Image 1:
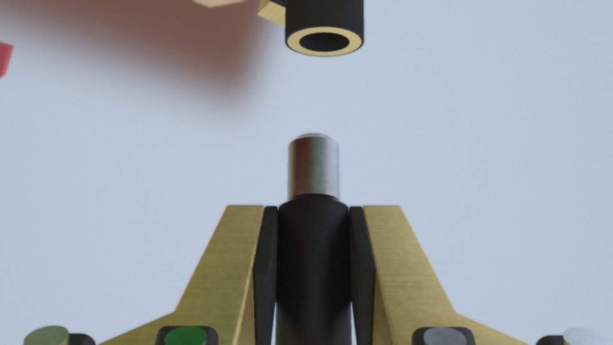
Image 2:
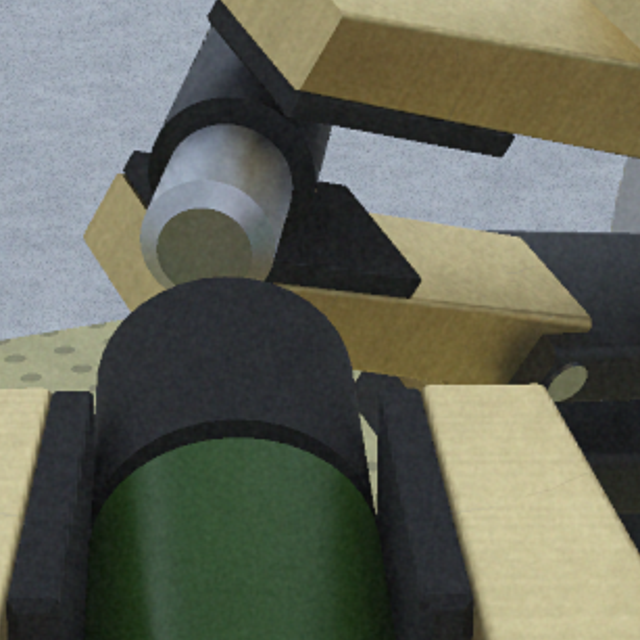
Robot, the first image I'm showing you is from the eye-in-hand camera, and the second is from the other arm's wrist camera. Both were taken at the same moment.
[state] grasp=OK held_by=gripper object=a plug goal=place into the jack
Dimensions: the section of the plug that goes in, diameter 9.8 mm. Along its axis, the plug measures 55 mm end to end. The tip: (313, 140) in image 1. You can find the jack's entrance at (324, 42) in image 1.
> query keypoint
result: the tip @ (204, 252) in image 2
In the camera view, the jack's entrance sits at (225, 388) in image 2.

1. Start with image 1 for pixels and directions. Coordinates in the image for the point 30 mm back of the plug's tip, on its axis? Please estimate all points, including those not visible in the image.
(313, 296)
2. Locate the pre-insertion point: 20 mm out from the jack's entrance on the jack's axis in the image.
(323, 140)
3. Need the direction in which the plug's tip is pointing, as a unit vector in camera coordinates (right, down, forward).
[0.00, -0.93, 0.36]
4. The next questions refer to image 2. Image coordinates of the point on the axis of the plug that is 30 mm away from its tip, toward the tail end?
(258, 104)
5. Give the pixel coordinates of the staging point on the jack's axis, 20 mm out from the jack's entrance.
(216, 231)
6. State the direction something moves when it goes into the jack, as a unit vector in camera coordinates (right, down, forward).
[0.04, 0.49, -0.87]
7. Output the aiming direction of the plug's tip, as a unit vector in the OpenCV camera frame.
[-0.14, 0.41, -0.90]
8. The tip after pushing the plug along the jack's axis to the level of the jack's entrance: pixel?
(211, 411)
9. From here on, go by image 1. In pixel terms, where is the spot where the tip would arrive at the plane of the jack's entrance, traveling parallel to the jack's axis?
(314, 42)
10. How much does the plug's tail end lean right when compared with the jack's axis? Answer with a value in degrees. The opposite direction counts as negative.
0.7
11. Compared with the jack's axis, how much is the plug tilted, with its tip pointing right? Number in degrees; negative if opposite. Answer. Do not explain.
-0.7
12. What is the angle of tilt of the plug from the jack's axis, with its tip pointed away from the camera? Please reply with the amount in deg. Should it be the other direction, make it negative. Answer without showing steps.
10.9
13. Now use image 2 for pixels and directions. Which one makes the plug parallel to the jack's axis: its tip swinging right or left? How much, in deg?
Right, 9.8°
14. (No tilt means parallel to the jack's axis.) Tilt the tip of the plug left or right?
Right
